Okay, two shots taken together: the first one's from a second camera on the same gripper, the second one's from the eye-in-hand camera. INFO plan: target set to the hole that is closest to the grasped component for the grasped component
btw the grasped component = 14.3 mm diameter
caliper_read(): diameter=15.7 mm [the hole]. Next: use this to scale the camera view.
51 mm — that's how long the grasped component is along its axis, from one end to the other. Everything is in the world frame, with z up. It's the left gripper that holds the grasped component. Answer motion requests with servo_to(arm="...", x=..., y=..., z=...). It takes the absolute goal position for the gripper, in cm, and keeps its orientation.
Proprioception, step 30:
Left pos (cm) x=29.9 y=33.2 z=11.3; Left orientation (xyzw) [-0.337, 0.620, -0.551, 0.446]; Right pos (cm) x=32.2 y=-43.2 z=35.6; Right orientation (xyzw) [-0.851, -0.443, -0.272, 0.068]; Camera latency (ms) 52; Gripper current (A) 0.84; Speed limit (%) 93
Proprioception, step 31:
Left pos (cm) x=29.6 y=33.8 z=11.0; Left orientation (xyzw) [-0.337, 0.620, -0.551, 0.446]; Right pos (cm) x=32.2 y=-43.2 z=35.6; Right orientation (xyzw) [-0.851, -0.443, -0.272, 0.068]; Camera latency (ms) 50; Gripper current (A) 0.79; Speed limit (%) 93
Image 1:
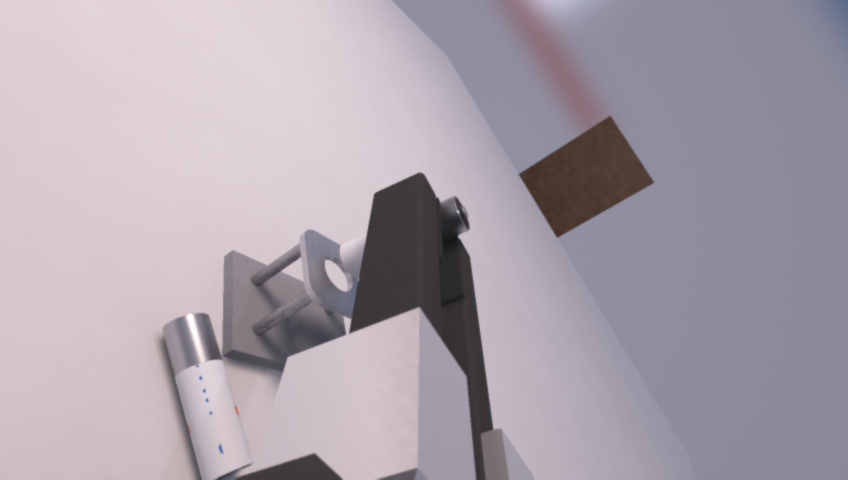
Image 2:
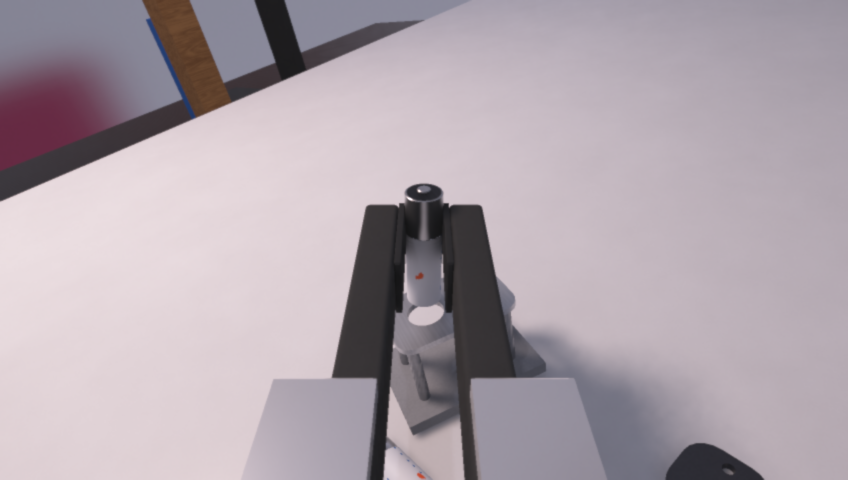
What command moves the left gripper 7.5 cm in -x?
servo_to(arm="left", x=22.1, y=33.8, z=11.0)
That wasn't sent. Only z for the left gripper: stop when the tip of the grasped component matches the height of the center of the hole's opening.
servo_to(arm="left", x=29.6, y=33.8, z=10.6)
